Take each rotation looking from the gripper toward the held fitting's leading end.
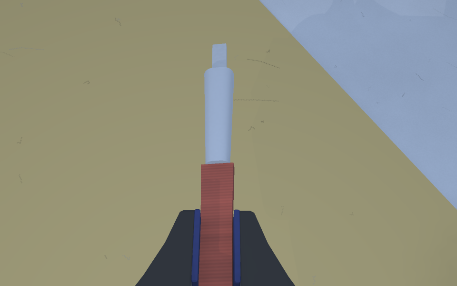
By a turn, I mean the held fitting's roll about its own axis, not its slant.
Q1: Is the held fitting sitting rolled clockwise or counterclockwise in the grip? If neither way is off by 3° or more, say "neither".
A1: counterclockwise

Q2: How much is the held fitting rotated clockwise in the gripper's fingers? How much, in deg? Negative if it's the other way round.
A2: -8
